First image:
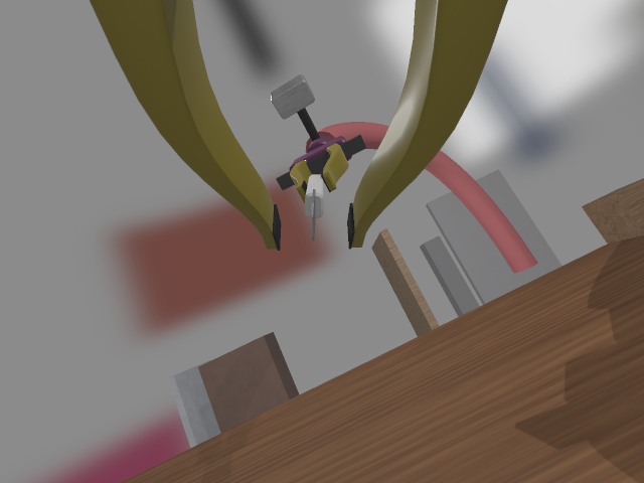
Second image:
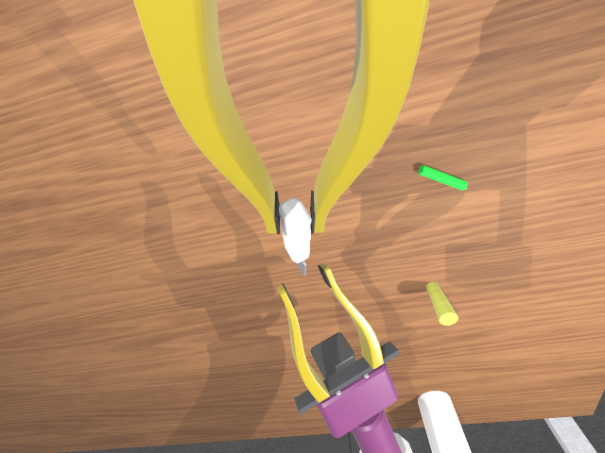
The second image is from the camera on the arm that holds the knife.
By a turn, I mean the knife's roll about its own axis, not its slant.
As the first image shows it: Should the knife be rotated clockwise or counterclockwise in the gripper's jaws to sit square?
Counterclockwise
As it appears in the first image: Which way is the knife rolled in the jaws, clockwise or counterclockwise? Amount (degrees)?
Clockwise, 27.4 degrees
